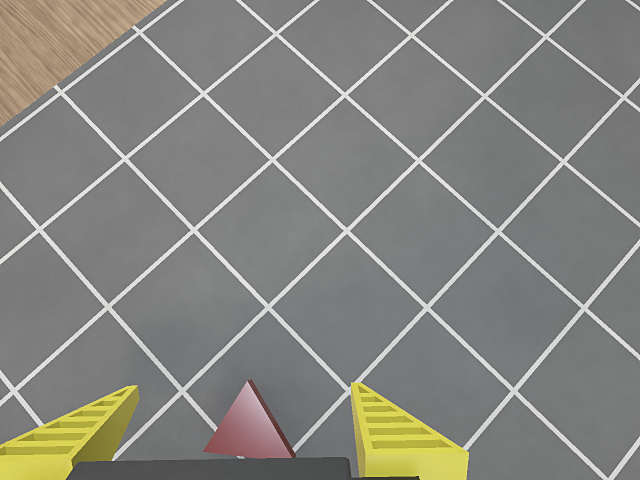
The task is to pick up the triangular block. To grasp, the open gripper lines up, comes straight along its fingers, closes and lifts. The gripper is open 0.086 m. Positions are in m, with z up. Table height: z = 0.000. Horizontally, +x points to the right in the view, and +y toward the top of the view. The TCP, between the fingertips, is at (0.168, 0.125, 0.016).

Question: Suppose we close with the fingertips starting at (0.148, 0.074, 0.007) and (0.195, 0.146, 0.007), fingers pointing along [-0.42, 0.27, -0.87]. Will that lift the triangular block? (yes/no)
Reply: yes

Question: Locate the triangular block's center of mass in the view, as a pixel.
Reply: (250, 428)
